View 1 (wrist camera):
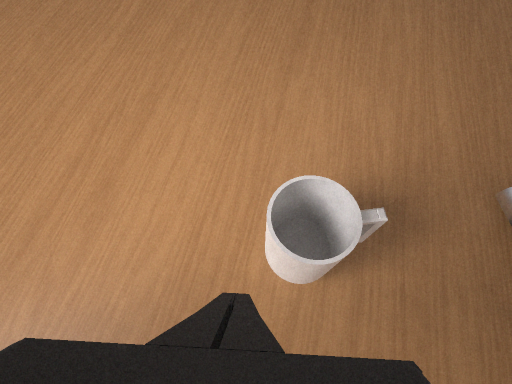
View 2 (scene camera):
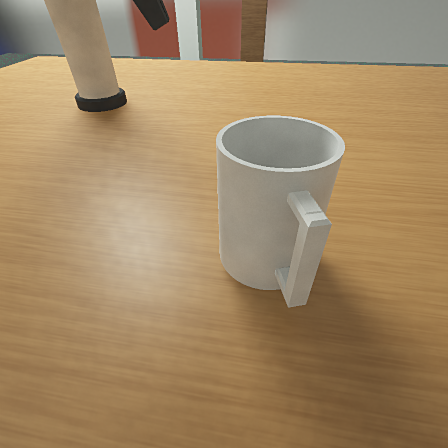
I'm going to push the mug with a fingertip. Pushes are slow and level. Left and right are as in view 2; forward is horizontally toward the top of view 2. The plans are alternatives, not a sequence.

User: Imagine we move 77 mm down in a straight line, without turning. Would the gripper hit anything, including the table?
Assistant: No

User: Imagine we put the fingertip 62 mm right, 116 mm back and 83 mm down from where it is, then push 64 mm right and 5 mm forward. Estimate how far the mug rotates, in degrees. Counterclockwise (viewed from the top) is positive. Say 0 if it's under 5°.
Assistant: 42

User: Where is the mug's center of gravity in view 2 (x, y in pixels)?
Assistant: (272, 217)
